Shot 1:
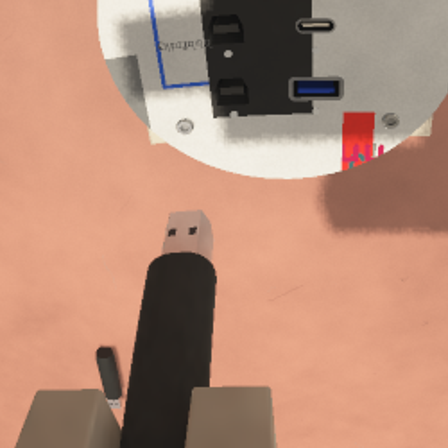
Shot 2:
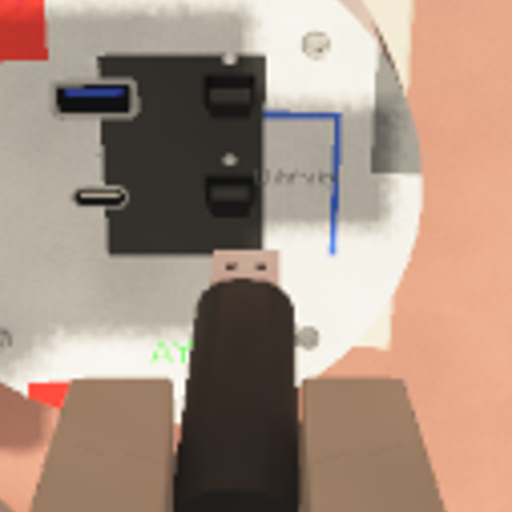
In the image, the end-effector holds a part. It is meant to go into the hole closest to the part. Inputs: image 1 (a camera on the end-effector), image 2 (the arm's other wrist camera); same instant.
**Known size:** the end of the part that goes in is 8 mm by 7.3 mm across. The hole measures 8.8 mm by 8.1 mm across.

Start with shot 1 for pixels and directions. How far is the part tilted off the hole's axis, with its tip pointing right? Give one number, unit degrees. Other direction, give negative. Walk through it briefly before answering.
Tip at [189, 225]
30 mm back along its center line: [171, 363]
If it were straight, that would be at [162, 353]
The difference has a component of 10.2 px right
At about 6.91 px/mm, that's 10.2 / 6.91 = 1.5 mm
Its rear end leans asin(1.5 / 30) = 3° that way, so its tip points left
Answer: -3

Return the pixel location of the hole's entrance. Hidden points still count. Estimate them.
[231, 91]

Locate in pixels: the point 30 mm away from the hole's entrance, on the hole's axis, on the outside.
[220, 142]

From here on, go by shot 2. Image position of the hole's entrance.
[229, 97]

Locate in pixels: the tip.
[247, 276]

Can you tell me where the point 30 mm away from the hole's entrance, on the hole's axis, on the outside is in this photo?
[228, 167]

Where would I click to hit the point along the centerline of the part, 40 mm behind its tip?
[238, 448]

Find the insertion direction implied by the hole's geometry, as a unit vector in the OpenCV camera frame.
[0.00, -0.62, 0.78]

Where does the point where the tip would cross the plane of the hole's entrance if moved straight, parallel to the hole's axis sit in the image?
[244, 101]

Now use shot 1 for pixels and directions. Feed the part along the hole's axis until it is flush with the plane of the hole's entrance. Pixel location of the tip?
[222, 90]
